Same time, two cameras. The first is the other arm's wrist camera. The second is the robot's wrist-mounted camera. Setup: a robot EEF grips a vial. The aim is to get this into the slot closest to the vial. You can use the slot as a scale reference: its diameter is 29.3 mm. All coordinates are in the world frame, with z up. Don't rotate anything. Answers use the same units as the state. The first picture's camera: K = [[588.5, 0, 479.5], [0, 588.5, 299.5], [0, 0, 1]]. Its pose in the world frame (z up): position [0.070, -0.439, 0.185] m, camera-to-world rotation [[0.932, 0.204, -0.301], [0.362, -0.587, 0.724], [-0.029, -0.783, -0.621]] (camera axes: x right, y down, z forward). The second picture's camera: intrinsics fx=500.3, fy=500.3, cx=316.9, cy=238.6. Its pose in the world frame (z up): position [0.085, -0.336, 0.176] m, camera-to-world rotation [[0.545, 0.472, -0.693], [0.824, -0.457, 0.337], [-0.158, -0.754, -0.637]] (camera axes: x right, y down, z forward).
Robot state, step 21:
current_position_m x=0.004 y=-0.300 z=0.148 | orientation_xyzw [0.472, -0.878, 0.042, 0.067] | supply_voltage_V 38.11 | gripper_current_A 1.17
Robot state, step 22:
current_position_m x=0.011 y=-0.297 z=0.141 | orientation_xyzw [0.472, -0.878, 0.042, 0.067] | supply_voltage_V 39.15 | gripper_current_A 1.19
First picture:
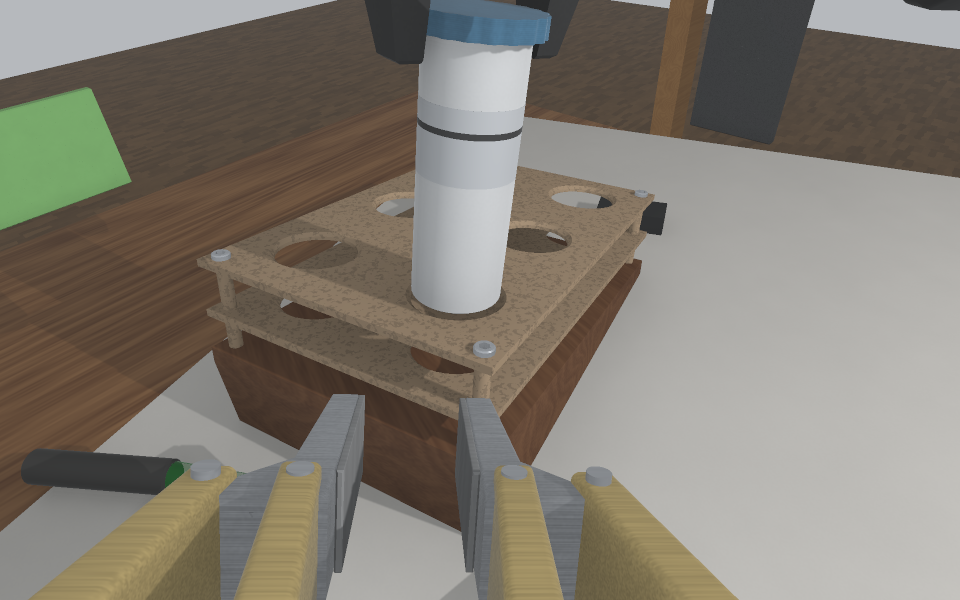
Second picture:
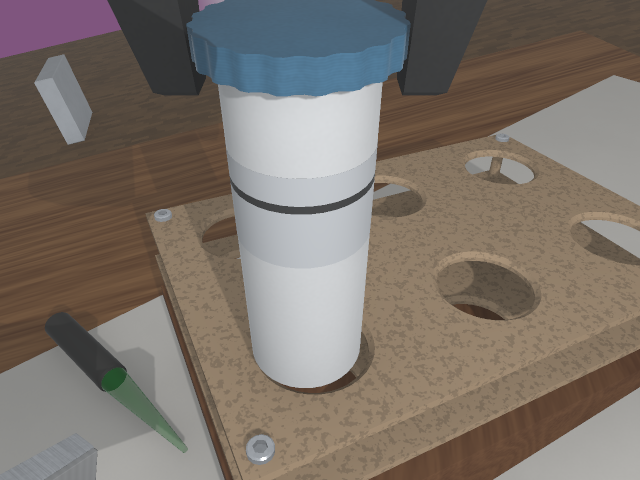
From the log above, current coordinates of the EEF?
x=0.011 y=-0.297 z=0.141

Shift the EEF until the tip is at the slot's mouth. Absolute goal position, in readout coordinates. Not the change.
x=0.010 y=-0.294 z=0.138

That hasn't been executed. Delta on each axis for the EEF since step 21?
x=0.007 y=0.003 z=-0.007
